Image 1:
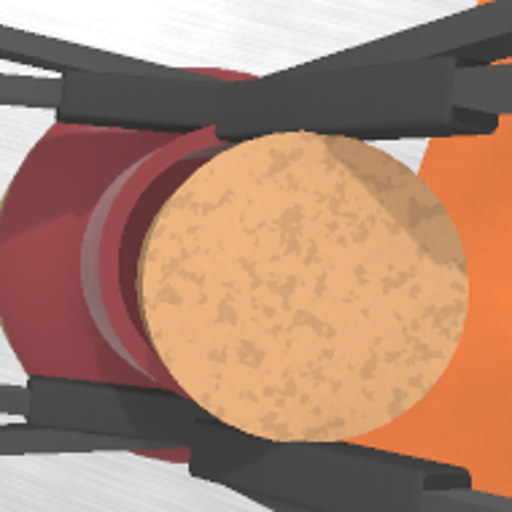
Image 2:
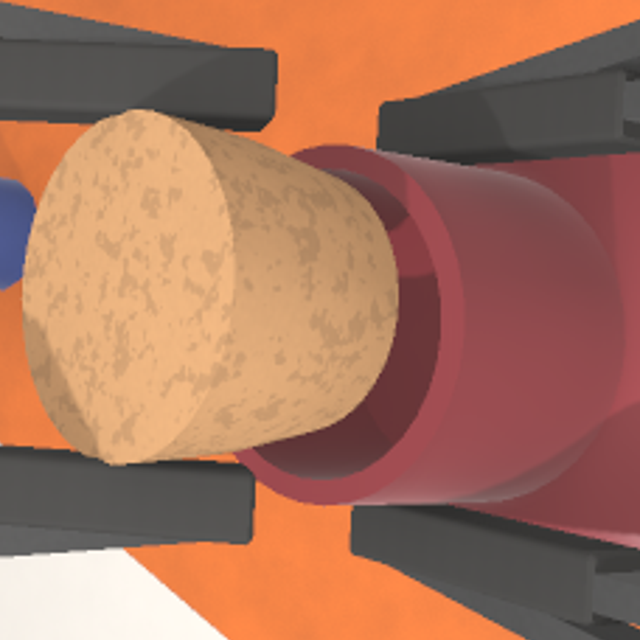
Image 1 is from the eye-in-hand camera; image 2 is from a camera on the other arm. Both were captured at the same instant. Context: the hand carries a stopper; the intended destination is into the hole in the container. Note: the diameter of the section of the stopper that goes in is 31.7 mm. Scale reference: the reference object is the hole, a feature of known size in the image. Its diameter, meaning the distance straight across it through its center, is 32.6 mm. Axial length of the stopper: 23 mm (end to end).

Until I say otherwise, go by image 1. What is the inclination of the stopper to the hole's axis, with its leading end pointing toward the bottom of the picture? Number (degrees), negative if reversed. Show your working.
Leading end at (250, 282)
20 mm back along its center line: (295, 286)
If it were straight, that would be at (295, 286)
The difference has a component of 0.0 px toward the top of the picture
At about 9.09 px/mm, that's 0.0 / 9.09 = 0.0 mm
Its rear end leans asin(0.0 / 20) = 0° that way
Answer: 0
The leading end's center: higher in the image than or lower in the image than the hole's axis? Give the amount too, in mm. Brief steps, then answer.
Leading end at (250, 282), hole at (246, 266)
Gap along the axis ≈ 2.6 mm
Pushed straight in, it lands at (245, 282)
Its miss has a component of 16.2 px toward the bottom of the picture
Scale that way ≈ 7.71 px/mm
Offset = 16.2 / 7.71 = 2.1 mm
Answer: Lower, 2.1 mm
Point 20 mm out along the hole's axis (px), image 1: (289, 267)
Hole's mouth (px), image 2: (312, 323)
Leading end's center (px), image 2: (294, 301)
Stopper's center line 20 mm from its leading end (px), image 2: (139, 287)
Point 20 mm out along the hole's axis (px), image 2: (160, 311)
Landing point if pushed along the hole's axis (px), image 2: (312, 303)
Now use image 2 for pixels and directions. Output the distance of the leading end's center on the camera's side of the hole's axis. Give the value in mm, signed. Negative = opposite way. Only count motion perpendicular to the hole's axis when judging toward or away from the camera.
-0.2
